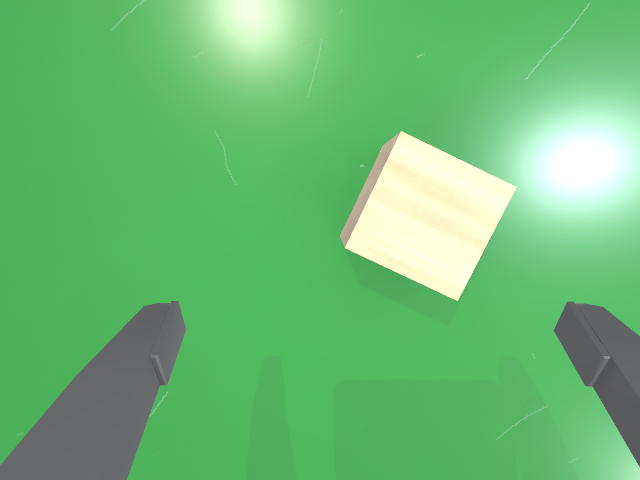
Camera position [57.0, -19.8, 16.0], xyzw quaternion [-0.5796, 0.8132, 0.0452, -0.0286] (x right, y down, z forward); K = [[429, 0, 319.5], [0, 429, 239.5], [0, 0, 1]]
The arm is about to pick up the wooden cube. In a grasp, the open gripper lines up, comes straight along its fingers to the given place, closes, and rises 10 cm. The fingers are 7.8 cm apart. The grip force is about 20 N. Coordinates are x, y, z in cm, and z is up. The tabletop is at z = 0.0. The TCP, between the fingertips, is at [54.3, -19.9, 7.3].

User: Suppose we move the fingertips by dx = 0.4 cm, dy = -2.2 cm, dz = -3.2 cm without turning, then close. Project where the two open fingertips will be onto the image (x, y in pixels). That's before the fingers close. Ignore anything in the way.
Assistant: [288, 243] and [569, 243]

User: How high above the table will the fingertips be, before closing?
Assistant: 4.1 cm

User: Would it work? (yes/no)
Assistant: no

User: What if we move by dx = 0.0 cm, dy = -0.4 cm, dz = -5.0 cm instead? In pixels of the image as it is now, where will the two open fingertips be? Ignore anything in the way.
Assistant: [245, 267] and [486, 267]
